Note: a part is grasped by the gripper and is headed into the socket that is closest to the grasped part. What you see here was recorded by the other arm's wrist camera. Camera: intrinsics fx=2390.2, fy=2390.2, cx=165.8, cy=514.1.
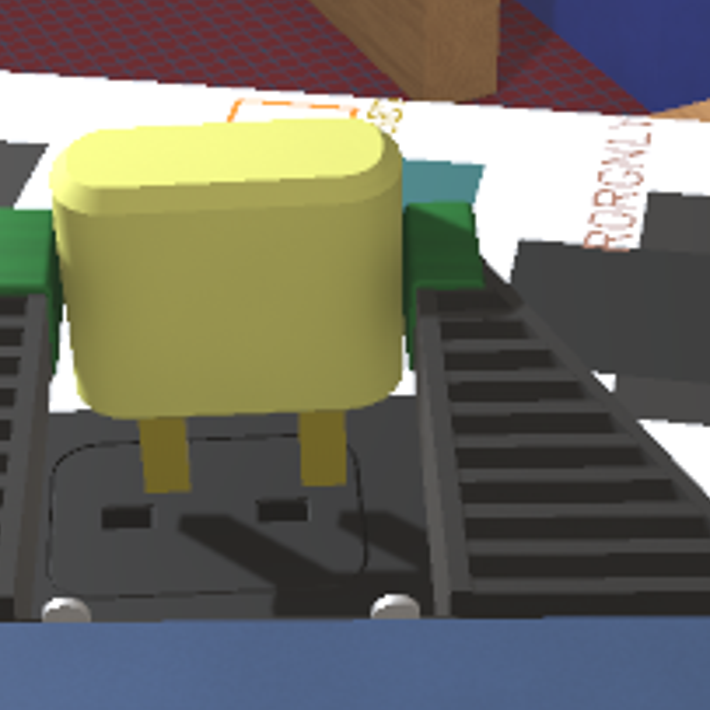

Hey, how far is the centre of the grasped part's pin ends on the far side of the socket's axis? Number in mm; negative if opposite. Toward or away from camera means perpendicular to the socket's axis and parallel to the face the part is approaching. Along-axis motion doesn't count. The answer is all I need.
1.6
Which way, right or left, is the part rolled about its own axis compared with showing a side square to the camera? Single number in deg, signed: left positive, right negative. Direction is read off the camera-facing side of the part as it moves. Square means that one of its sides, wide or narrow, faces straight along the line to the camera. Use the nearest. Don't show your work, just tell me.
2
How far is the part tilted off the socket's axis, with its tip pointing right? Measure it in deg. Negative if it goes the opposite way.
1
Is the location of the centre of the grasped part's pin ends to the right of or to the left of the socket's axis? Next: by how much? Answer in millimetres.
right, 5.9 mm
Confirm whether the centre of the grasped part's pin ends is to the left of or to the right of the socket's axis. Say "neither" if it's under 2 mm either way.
right
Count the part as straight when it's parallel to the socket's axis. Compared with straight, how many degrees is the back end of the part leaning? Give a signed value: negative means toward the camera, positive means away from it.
-6°
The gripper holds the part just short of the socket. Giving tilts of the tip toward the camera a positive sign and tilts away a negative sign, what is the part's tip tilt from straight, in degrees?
-6°
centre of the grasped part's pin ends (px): (246, 481)
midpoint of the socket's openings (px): (206, 513)
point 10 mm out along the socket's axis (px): (202, 457)
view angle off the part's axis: 47°
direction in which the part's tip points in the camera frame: [0.07, 0.72, 0.69]
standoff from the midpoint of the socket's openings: 4.1 mm
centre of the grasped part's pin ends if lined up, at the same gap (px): (204, 490)
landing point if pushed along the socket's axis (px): (247, 504)
